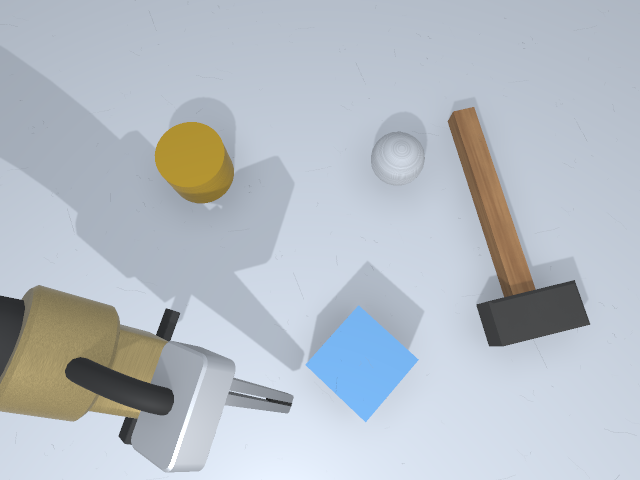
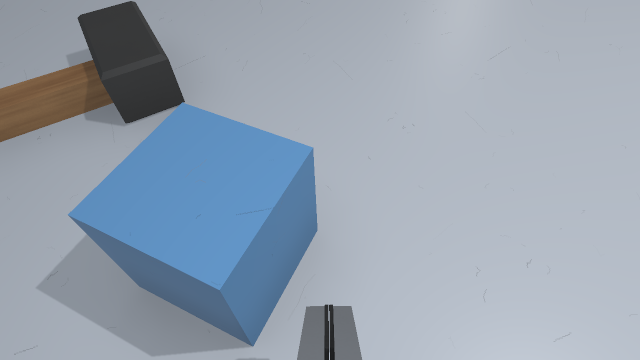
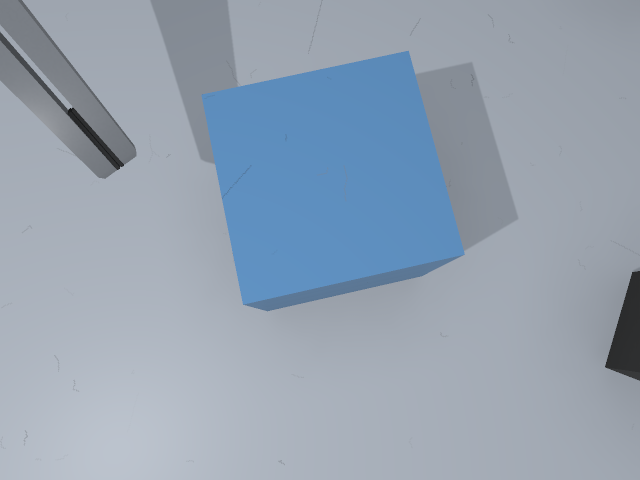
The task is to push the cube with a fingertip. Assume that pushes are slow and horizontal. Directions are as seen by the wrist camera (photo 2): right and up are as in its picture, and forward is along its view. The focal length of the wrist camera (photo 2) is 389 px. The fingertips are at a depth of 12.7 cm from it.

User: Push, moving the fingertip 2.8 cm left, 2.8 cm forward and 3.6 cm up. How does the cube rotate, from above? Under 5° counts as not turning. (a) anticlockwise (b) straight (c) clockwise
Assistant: a

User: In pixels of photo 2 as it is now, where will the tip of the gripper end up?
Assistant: (257, 200)

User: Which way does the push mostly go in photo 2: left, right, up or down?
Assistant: up

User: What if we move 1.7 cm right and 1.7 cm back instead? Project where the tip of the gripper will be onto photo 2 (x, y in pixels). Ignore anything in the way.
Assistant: (392, 335)

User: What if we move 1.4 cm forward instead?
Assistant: (328, 300)

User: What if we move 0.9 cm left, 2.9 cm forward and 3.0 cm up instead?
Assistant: (304, 214)

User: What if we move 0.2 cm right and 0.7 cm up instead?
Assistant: (334, 291)
